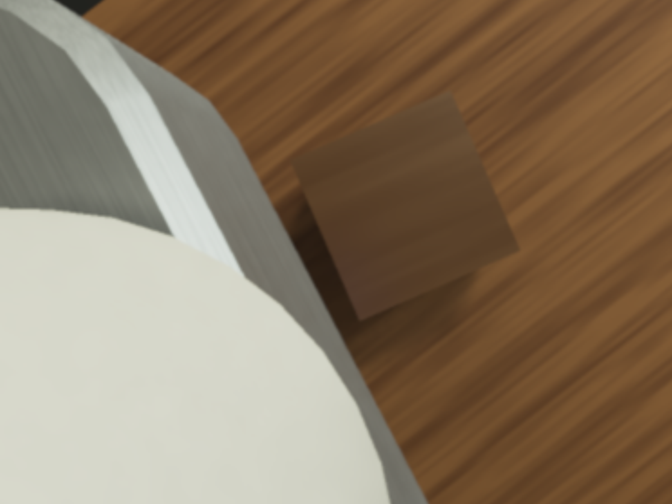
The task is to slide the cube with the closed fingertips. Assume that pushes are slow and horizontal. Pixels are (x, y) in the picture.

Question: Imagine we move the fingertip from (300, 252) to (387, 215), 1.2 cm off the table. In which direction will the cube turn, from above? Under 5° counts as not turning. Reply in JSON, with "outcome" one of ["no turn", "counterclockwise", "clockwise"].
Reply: {"outcome": "no turn"}
